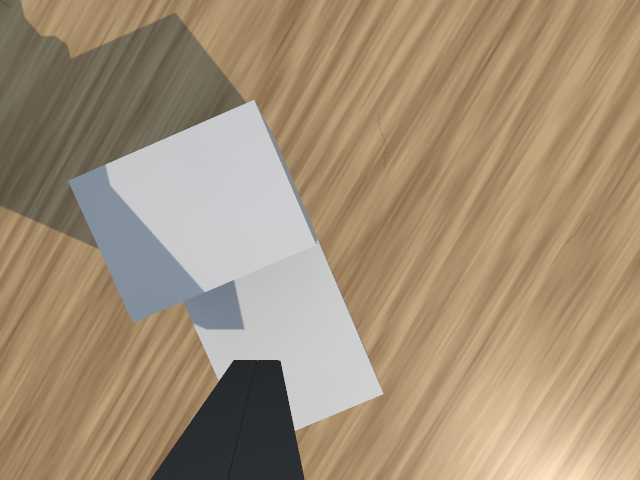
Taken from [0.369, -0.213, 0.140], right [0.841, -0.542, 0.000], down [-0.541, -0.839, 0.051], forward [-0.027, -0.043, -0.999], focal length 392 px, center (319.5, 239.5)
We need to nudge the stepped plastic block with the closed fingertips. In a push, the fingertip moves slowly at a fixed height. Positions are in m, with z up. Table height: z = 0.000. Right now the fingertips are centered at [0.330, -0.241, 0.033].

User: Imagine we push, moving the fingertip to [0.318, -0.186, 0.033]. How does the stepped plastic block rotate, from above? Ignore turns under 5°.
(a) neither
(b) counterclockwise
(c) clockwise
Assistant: c

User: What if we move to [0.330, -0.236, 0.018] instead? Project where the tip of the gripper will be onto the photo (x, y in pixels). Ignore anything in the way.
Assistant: [258, 347]

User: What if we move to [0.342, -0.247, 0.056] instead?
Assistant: [302, 419]

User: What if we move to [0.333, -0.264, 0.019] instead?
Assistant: [314, 416]

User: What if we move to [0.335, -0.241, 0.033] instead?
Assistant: [273, 369]
